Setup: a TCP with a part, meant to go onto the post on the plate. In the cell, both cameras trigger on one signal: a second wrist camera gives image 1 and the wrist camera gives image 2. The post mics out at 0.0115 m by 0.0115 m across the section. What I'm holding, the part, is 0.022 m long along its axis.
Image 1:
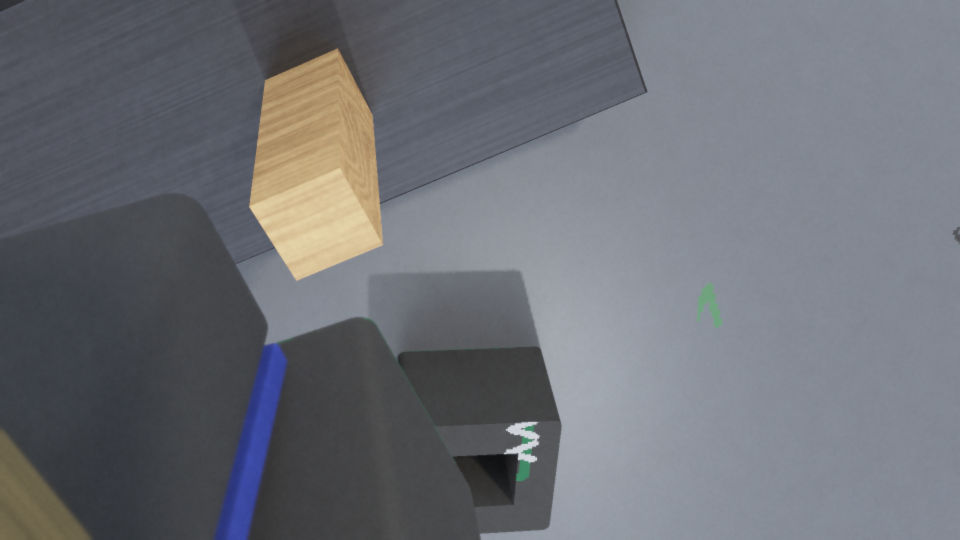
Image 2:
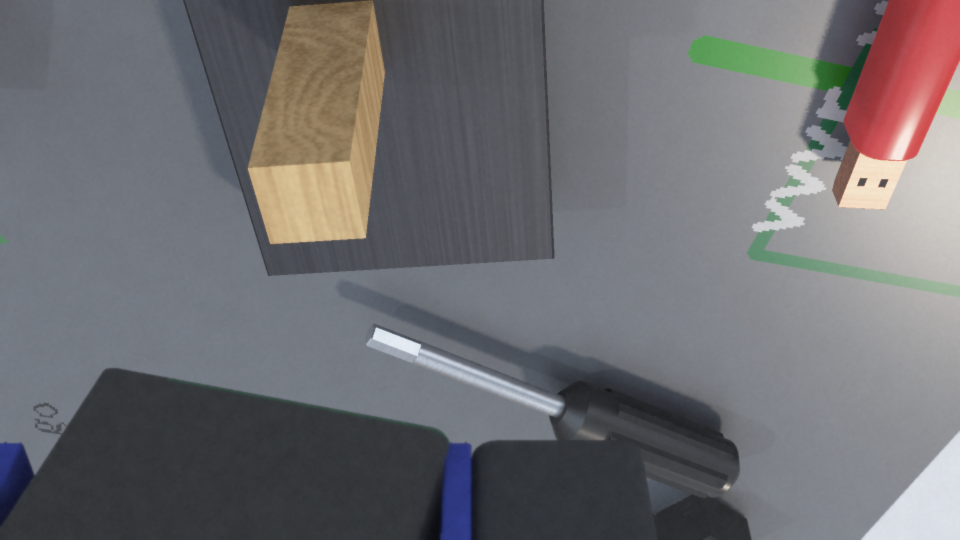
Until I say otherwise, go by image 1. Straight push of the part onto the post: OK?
Not yet. Swing the part's tail end 6° left and 12° toward the camera, pivoting on its leading end. Twist it 5° counterclockwise, as seen from its tail end. Shift the part 4 mm right and 2 mm away from the camera. Then push it straight on.
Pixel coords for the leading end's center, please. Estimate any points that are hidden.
(266, 463)
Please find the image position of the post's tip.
(317, 226)
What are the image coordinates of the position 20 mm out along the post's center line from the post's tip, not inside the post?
(315, 329)
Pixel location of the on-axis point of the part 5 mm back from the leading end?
(269, 517)
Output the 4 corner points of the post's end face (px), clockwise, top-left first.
(249, 206), (340, 168), (383, 244), (296, 280)
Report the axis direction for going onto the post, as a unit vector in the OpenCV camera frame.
[-0.12, -0.56, 0.82]
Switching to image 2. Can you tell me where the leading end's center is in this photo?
(293, 500)
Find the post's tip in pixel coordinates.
(308, 204)
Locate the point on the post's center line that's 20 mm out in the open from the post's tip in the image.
(285, 331)
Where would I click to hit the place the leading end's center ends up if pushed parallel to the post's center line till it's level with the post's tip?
(340, 187)
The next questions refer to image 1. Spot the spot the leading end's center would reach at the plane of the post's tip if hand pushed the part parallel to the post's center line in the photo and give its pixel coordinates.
(284, 206)
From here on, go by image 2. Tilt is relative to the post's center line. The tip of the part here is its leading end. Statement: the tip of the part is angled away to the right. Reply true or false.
true
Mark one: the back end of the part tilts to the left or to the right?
left
